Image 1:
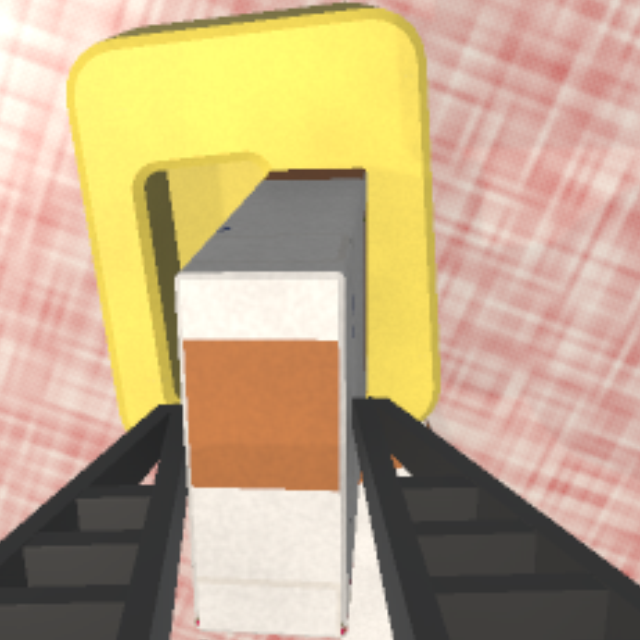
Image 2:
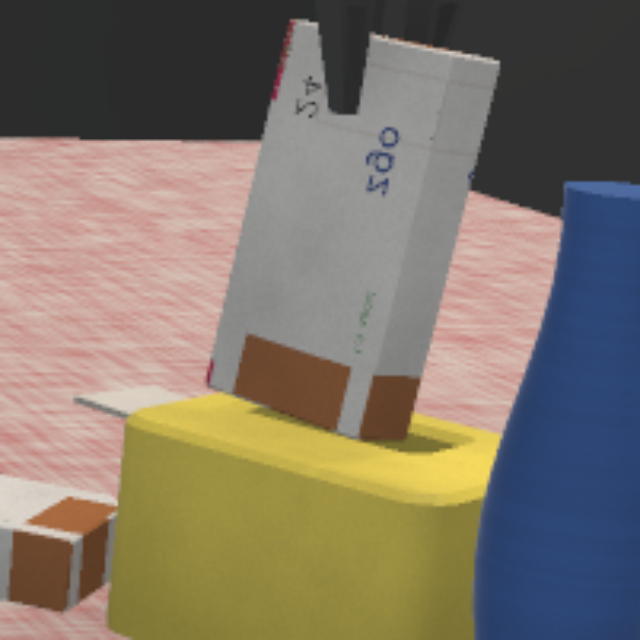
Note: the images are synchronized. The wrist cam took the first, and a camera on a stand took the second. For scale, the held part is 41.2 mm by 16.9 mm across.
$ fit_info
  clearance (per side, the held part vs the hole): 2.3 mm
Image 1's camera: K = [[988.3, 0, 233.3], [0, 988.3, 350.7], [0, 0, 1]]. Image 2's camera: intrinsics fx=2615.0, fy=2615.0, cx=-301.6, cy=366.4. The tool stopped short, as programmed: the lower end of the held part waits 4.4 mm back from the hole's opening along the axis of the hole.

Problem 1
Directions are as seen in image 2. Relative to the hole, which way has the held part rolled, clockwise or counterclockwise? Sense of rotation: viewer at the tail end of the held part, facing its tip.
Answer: clockwise
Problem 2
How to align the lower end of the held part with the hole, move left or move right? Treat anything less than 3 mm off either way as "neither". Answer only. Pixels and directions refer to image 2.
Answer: right
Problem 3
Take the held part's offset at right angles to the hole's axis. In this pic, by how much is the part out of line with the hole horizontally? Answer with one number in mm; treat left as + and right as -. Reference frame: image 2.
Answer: +10 mm
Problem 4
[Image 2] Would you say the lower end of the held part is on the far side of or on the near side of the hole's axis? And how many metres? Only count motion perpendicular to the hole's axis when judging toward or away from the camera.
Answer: near side, 0.016 m
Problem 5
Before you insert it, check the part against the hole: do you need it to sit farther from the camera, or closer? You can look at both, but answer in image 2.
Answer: Farther
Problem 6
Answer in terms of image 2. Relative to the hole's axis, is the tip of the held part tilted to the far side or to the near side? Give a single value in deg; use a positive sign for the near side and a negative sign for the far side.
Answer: 4
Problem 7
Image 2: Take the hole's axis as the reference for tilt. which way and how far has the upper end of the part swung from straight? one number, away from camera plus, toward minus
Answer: +4°
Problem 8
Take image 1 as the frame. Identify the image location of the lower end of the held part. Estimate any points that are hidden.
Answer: (319, 284)
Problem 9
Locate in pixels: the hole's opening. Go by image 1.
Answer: (216, 291)
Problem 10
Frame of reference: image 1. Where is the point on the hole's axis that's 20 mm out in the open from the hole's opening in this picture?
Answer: (212, 326)
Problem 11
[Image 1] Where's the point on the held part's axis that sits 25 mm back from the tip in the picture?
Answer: (307, 322)
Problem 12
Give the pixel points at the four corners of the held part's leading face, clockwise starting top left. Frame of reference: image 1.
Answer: (272, 173), (363, 171), (363, 389), (278, 388)
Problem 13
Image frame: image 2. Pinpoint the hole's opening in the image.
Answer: (349, 421)
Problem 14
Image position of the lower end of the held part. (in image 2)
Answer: (303, 413)
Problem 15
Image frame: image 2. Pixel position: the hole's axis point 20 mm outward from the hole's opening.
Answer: (360, 330)
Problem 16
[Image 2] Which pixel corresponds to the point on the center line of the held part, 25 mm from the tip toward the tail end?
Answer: (331, 297)
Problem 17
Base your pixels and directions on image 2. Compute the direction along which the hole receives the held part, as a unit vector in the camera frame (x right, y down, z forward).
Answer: [-0.06, 0.97, 0.23]
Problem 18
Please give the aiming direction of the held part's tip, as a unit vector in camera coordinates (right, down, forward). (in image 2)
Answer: [-0.19, 0.96, 0.19]
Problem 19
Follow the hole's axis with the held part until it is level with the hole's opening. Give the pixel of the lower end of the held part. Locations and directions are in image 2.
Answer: (300, 433)
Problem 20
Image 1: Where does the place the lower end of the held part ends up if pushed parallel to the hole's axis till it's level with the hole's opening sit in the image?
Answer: (317, 277)
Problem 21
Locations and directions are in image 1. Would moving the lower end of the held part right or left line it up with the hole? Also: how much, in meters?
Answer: left, 0.019 m
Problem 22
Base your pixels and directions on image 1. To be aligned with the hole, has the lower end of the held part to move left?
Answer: yes
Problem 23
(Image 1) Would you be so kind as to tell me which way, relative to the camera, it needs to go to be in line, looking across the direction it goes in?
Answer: Away from the camera
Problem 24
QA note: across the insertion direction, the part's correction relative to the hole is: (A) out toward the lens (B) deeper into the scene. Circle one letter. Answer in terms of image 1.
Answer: B
